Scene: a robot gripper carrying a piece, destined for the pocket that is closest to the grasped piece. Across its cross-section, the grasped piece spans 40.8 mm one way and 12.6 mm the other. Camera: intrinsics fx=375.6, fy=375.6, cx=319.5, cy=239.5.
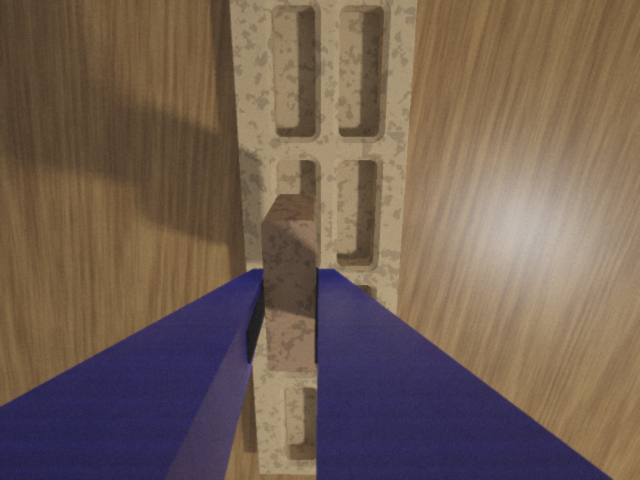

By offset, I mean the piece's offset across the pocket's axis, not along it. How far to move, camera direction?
5.9 mm toward the camera.
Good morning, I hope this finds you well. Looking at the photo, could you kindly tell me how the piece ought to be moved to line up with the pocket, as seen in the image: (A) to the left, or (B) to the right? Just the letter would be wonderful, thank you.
A
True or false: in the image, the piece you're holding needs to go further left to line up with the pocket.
True
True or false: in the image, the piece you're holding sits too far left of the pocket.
False
